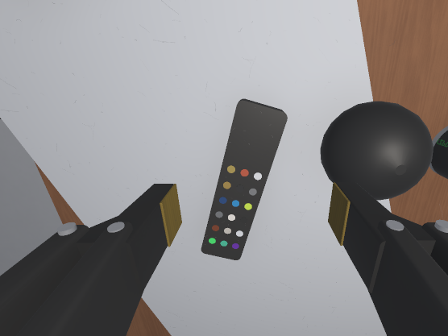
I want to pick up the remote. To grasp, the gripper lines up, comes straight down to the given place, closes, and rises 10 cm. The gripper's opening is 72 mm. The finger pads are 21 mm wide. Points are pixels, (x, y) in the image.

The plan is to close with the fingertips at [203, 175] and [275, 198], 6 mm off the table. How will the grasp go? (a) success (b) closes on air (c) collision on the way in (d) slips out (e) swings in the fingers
a
